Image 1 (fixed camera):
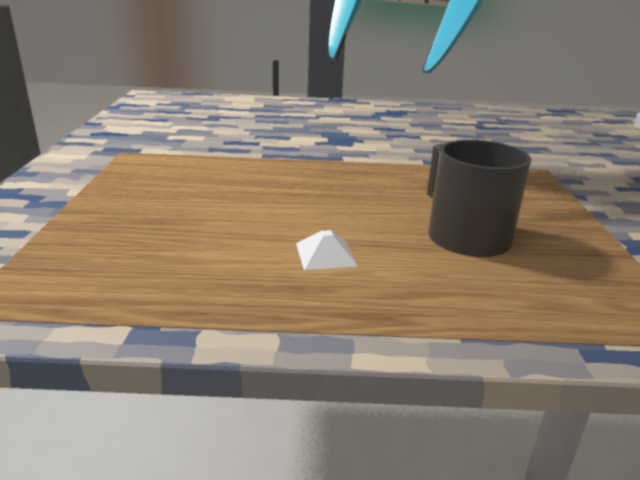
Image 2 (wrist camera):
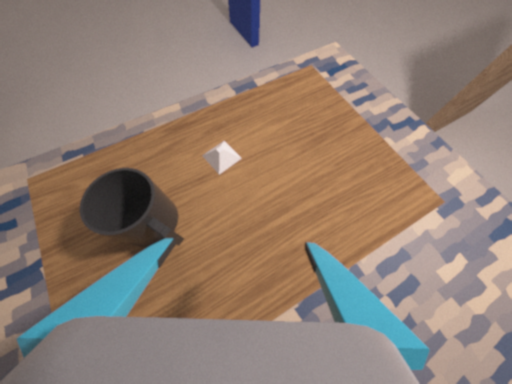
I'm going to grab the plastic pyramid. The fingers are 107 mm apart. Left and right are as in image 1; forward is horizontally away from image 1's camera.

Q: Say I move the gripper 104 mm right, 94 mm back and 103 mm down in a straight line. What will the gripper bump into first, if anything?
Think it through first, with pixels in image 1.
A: Path of the gripper's tip: [377, 64] to [477, 187]
Height above the table: 143 mm to 40 mm
After 101 mm, a finger hits the mug at [491, 143].
Answer: The mug
